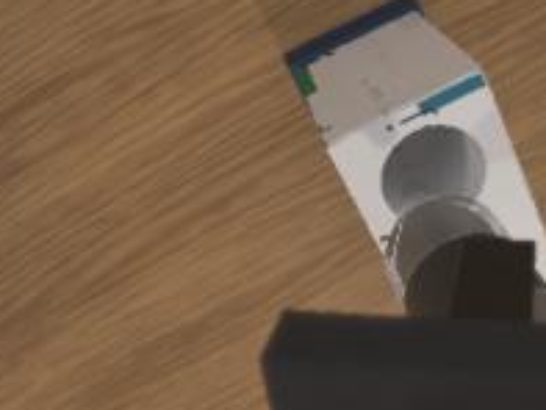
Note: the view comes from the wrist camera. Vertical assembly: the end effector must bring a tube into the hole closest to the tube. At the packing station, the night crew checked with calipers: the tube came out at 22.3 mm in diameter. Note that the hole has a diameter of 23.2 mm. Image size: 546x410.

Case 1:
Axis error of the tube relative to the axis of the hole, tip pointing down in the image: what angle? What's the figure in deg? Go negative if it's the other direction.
0

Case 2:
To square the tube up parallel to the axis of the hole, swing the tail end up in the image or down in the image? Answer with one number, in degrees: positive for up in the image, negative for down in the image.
0

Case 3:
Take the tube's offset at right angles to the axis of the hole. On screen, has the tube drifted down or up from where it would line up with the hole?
Down

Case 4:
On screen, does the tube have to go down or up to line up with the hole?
Up

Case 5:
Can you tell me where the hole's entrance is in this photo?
(434, 176)

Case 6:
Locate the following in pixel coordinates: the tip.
(417, 204)

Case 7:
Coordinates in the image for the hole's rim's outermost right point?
(486, 168)

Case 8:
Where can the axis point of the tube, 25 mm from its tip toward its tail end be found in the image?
(452, 265)

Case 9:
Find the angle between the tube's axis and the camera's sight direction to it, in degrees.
30°

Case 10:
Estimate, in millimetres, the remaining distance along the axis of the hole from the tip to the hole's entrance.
8 mm

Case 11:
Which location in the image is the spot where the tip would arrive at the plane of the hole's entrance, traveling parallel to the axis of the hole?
(407, 188)

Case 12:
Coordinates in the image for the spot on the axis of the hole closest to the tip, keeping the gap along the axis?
(444, 191)

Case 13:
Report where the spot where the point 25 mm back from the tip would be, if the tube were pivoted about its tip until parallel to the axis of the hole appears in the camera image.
(452, 265)

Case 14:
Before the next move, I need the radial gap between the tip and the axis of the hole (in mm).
6 mm

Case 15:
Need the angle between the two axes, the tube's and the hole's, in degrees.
0°
